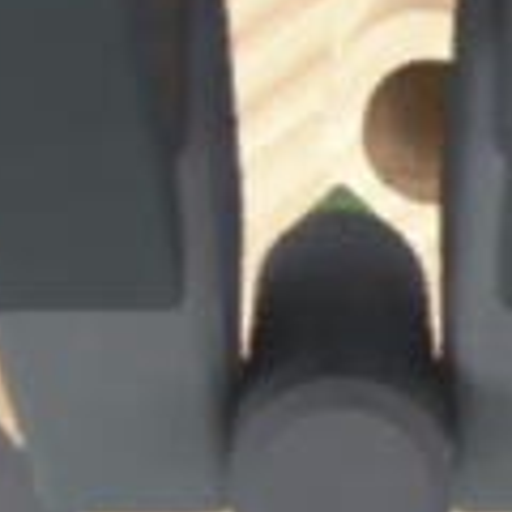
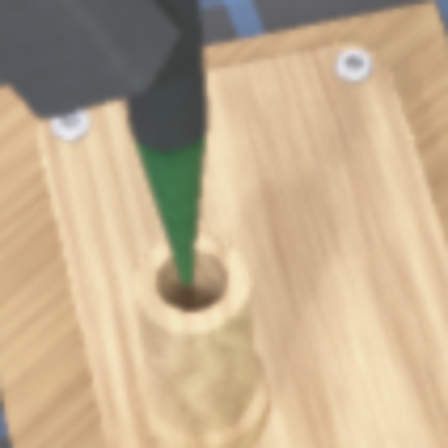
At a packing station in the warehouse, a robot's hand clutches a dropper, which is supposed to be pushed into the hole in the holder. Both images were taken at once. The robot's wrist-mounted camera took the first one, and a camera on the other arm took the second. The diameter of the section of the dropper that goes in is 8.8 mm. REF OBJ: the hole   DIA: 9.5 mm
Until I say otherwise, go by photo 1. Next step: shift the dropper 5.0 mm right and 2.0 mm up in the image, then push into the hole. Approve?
Not yet. Tilt the dropper's back end 5.9° left and 4.0° down in the image, pivoting on its tip. Then make that move, and slide it straight in.

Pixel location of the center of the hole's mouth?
[432, 132]

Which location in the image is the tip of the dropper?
[341, 198]

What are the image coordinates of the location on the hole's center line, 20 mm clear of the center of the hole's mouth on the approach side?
[407, 211]

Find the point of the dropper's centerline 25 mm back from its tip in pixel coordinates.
[341, 283]

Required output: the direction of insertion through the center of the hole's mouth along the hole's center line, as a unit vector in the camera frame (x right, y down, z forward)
[0.10, -0.48, 0.87]

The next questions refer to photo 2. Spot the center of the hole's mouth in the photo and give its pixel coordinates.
[192, 281]

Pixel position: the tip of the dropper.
[186, 279]

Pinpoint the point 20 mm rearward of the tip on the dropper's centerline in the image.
[174, 171]

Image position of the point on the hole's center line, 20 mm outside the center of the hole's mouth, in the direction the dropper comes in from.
[184, 193]

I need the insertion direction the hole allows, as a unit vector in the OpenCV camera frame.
[0.01, 0.46, 0.89]

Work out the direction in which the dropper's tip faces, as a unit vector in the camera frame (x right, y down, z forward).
[0.03, 0.56, 0.82]

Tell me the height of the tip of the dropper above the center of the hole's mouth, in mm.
9.3

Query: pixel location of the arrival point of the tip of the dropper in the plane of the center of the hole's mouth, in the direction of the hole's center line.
[190, 317]

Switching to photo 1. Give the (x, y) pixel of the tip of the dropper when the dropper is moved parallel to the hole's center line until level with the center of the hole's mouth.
[355, 162]

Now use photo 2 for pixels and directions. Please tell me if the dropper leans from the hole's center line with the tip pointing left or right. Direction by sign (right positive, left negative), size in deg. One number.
0.7

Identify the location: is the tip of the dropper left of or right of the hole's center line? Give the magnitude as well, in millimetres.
0.6 mm left

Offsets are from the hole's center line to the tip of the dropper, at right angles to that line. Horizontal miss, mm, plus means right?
-0.6 mm

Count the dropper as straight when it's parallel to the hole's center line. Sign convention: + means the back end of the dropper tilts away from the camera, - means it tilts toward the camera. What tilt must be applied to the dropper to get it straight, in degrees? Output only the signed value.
-7.1

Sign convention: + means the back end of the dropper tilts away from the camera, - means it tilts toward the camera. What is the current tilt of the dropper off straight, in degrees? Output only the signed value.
+7.1
